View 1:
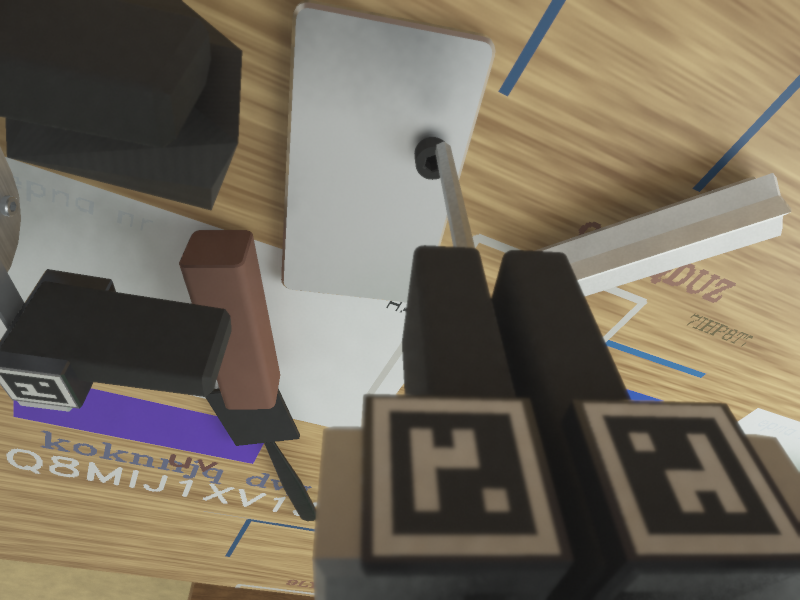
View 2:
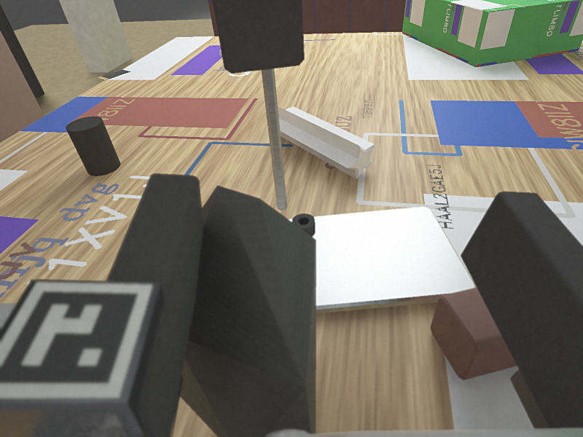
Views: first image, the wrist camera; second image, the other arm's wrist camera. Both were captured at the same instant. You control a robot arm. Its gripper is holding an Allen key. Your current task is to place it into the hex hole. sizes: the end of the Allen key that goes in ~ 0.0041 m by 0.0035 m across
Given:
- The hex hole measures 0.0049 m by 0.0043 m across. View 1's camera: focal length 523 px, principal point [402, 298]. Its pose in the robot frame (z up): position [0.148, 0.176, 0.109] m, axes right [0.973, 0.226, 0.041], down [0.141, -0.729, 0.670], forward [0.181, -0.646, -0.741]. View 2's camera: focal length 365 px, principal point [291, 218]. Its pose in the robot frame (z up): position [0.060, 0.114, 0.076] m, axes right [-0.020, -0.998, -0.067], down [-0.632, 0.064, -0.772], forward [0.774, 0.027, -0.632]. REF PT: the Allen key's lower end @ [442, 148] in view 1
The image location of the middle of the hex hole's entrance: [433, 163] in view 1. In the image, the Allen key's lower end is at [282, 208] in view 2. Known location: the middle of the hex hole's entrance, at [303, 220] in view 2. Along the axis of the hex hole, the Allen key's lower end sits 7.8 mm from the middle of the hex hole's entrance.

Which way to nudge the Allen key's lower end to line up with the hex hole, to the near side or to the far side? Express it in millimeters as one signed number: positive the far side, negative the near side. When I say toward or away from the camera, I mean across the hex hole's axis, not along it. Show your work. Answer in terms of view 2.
View 2: tip at [282, 208], hex hole at [303, 220]
View 1: tip at [442, 148], hex hole at [433, 163]
Let g be the gap along the axis, d the offset away from view 2's camera, and s the offset to the right in view 2
s ≈ -8.3 mm
In view 2 it looks 5.6 mm out along the axis: 0.77 g + 0.64 d + 0.02 s = 5.6
In view 1 it looks 2.9 mm across the axis (right is positive): 0.92 d - 0.39 s = 2.9
Solving: g = 7.8 mm, d = -0.4 mm
Answer: 0.4

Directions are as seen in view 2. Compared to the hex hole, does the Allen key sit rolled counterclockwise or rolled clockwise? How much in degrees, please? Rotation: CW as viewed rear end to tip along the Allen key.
5 degrees counterclockwise
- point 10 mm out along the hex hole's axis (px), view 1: [436, 182]
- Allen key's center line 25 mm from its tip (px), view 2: [276, 153]
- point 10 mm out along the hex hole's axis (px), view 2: [302, 201]
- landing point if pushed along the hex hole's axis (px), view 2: [283, 222]
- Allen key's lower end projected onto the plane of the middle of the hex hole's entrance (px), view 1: [439, 135]

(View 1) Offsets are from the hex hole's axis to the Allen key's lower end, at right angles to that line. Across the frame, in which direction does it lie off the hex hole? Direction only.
right

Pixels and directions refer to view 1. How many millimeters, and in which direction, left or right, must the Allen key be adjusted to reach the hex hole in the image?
3.1 mm, left
